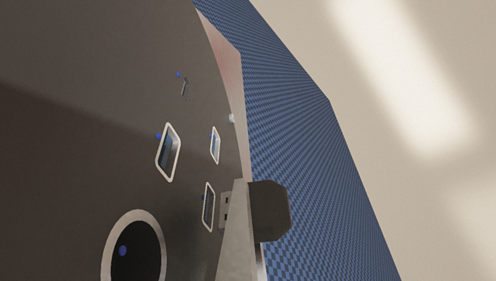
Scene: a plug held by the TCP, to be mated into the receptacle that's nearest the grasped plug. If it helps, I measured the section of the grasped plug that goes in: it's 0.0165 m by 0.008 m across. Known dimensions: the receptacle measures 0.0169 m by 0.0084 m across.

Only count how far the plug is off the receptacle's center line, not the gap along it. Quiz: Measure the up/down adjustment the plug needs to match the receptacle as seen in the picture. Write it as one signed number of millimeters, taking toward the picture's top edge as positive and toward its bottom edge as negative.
+4.0 mm
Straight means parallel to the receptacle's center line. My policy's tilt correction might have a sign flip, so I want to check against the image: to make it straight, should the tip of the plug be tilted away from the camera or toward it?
The tip should be tilted away from the camera.
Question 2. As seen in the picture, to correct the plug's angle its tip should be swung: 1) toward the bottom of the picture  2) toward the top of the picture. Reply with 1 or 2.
1
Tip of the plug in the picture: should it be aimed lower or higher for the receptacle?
lower
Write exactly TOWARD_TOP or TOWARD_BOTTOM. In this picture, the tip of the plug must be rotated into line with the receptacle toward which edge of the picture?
TOWARD_BOTTOM
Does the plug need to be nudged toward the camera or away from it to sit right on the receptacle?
Away from it
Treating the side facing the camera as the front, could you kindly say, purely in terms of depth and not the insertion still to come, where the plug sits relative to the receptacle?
In front of it
